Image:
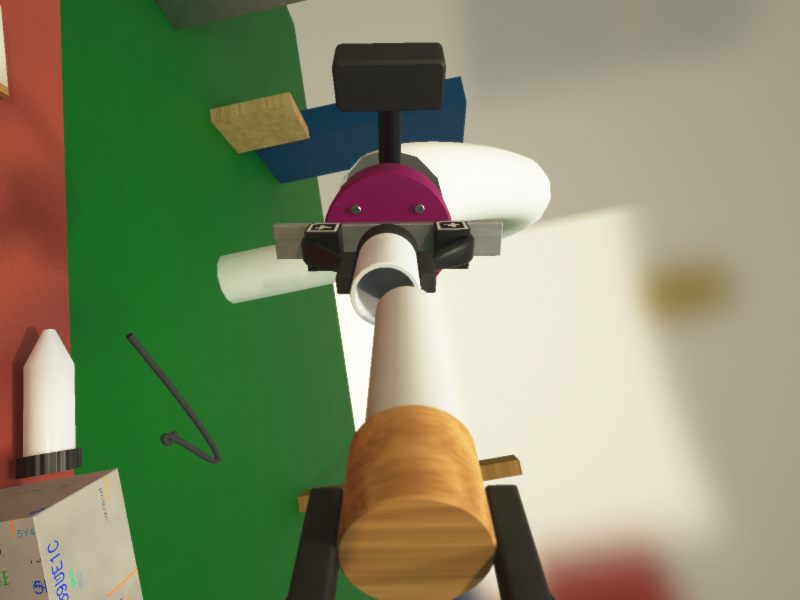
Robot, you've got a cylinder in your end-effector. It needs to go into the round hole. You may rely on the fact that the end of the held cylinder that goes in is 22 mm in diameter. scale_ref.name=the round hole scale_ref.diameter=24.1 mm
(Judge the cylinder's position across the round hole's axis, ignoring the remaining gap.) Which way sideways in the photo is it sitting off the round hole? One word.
right
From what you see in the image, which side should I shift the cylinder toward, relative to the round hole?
The left
